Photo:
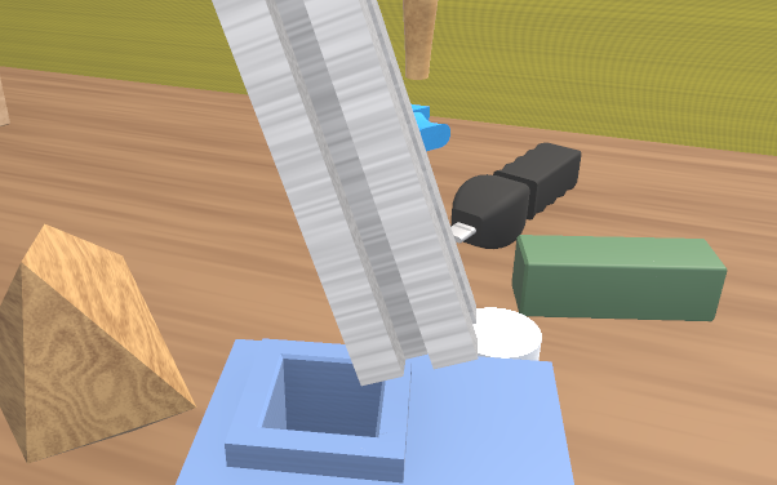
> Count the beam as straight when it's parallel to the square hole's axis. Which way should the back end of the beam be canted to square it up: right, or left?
It should be canted right.

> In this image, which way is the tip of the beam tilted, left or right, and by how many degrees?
Right, 19.6 degrees

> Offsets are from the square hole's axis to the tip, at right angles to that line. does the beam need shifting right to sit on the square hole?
no

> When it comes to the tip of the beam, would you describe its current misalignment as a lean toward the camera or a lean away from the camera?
Toward

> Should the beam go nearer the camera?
No

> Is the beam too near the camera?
Yes
